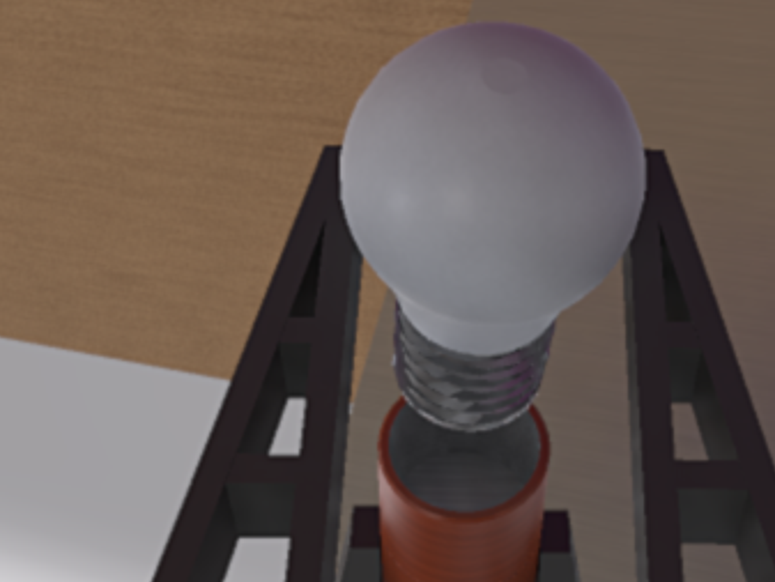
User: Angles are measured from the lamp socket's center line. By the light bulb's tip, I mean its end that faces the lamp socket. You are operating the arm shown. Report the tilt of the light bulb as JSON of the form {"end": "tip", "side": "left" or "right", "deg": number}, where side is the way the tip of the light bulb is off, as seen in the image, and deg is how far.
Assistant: {"end": "tip", "side": "left", "deg": 2}

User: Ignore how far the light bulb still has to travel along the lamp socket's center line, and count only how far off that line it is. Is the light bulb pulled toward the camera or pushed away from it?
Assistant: pushed

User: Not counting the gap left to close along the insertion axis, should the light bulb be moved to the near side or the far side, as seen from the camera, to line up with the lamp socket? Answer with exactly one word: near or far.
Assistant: near

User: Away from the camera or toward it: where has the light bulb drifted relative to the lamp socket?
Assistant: Away from it

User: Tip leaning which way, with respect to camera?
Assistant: Away from the camera.

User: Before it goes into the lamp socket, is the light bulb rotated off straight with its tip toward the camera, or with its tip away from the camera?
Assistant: It's rotated with its tip away from the camera.
